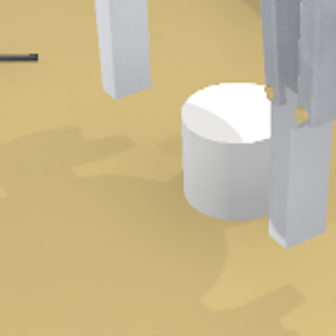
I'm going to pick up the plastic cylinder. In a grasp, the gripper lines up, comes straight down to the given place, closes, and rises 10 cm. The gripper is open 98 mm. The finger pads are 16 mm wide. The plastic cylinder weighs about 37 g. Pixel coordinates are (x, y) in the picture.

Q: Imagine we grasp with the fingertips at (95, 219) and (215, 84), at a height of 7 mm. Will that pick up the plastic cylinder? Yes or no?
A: No
